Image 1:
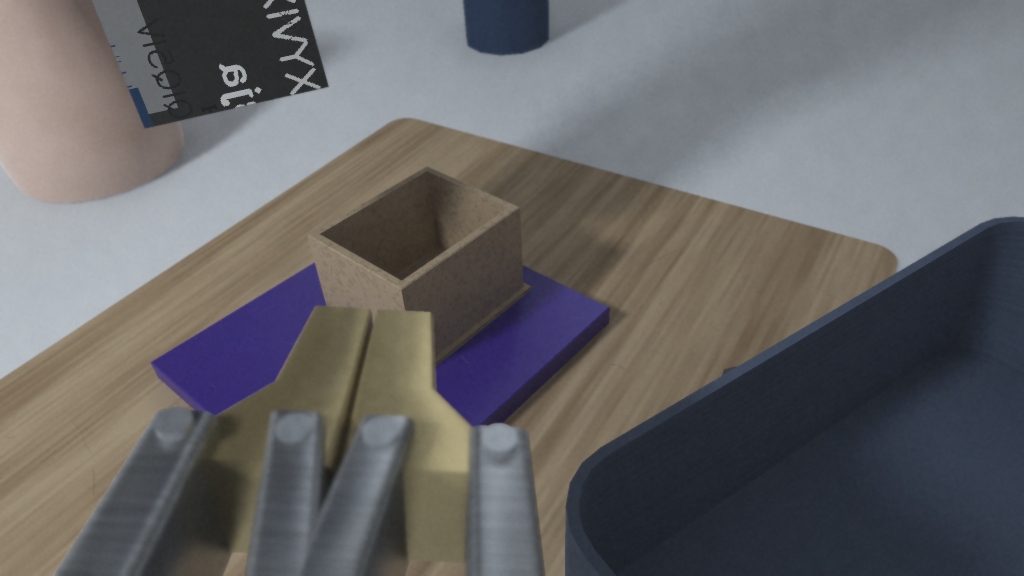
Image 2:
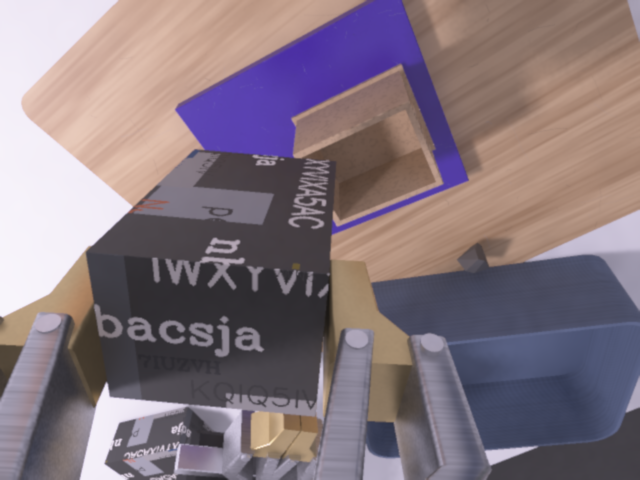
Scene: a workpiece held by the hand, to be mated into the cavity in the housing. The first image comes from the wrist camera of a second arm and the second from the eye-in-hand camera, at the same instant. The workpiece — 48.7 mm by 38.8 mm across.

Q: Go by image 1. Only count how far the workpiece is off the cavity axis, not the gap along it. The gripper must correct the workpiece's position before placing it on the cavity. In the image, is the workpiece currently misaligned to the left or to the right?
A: To the left
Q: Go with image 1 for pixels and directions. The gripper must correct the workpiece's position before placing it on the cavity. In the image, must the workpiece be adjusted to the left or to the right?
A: To the right
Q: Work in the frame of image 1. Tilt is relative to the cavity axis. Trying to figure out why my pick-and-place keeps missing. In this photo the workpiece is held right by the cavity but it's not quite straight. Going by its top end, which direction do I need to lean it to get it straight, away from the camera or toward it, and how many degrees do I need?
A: Toward the camera, 12°
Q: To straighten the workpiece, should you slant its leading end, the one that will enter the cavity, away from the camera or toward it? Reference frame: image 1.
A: away
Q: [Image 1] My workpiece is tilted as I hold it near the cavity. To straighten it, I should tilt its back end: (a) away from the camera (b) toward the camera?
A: b
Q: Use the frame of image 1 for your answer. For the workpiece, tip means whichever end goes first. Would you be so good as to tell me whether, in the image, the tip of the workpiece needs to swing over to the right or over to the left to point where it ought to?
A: It needs to swing 3° over to the left.
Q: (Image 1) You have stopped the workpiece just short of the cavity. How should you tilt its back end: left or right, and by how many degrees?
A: Right, 3°
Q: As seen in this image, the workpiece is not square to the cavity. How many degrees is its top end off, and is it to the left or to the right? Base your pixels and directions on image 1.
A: 3 degrees, to the left
